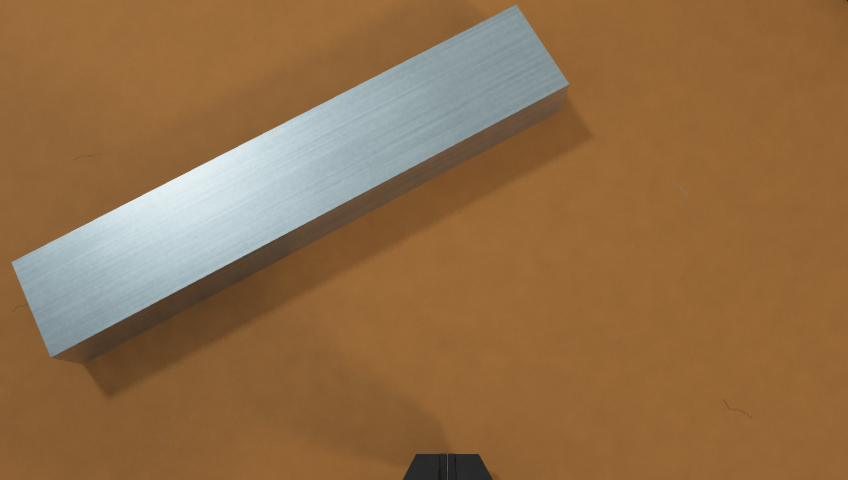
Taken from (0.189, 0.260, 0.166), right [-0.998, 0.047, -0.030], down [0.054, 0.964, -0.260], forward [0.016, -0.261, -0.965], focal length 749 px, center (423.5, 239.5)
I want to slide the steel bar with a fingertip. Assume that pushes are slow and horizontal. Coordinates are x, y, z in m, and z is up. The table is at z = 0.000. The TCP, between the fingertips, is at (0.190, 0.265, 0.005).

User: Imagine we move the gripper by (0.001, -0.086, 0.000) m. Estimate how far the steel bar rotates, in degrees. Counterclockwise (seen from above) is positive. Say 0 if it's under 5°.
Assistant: 21

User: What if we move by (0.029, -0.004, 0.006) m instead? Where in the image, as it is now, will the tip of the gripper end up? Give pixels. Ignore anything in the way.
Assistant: (301, 456)

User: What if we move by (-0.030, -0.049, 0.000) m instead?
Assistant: (569, 232)
